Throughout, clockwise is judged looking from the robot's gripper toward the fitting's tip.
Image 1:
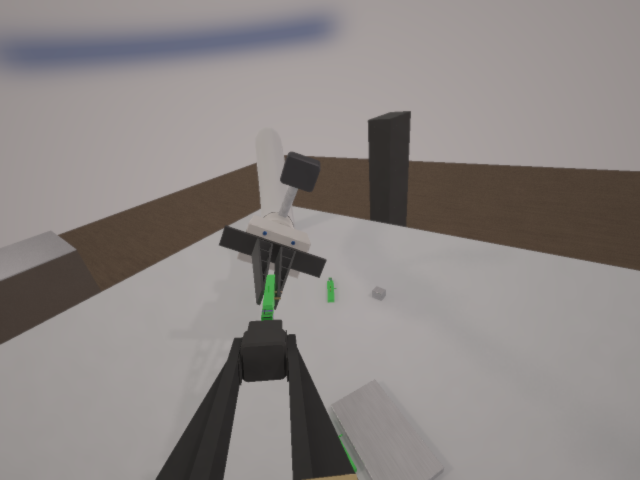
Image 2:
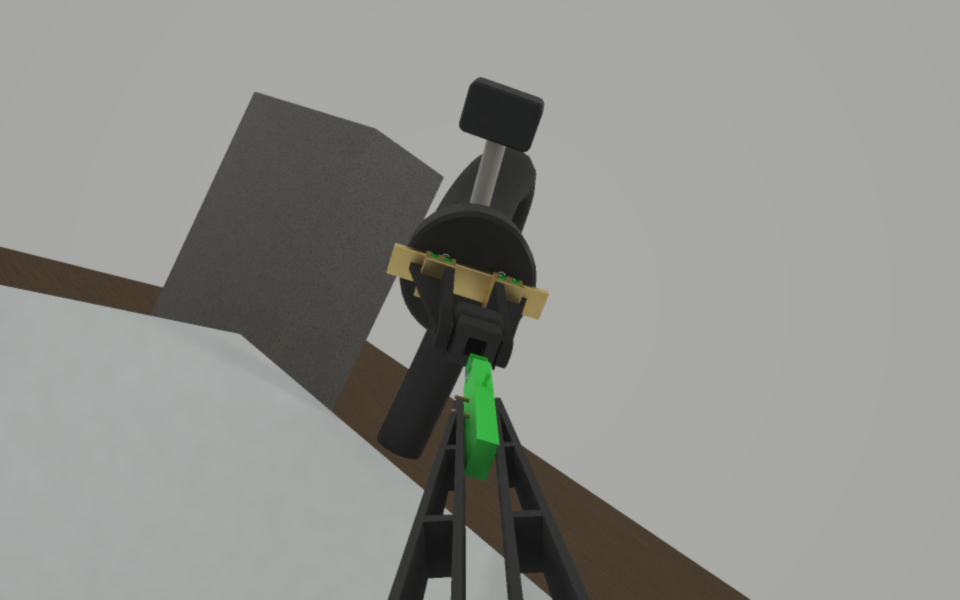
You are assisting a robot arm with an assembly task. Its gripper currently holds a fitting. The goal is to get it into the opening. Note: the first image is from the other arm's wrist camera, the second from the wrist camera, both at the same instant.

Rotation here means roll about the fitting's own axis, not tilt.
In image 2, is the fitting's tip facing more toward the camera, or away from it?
away
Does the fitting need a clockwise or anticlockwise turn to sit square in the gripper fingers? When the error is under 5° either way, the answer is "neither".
anticlockwise
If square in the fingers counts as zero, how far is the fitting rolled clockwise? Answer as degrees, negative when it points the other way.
21
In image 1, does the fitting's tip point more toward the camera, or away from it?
toward
